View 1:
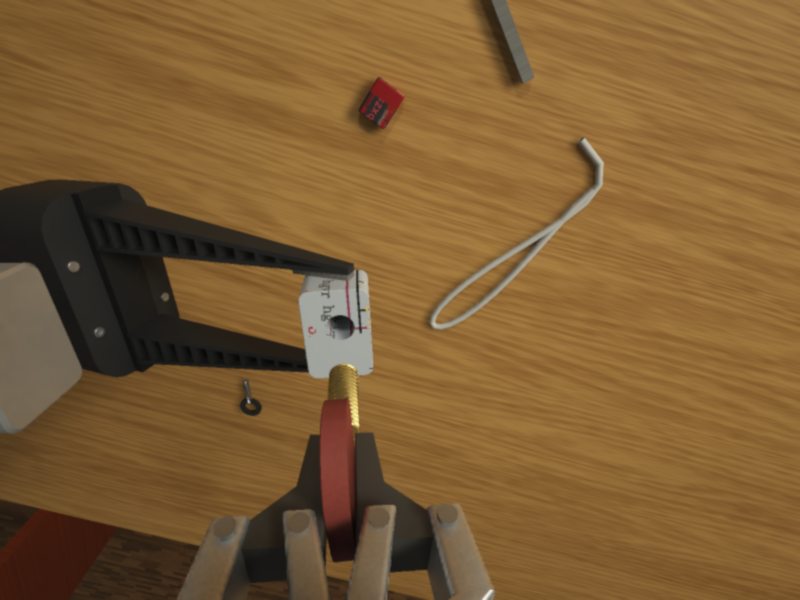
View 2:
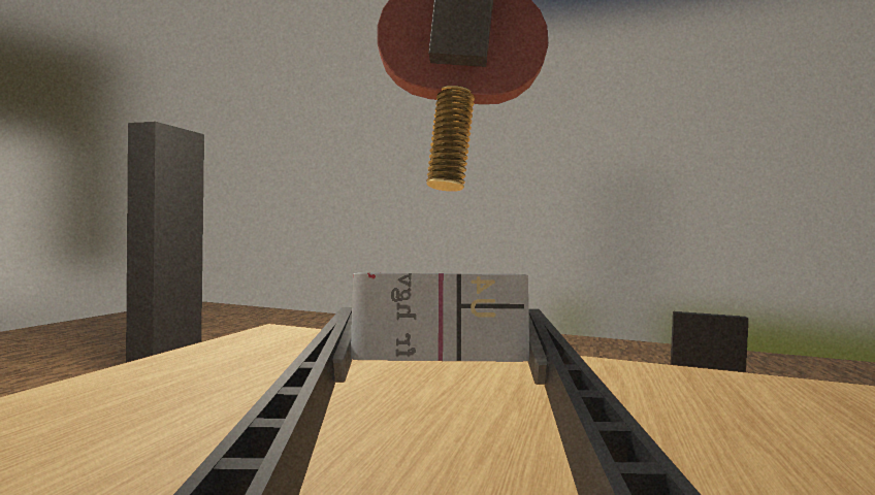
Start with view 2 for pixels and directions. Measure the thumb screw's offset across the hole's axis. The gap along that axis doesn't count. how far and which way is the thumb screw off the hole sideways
4.6 mm right
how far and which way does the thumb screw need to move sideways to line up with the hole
4.6 mm left
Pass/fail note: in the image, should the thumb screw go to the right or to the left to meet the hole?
To the left
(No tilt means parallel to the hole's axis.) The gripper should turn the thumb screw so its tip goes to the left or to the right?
So the tip goes to the right.
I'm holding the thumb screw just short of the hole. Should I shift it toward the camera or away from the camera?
I should shift it toward the camera.
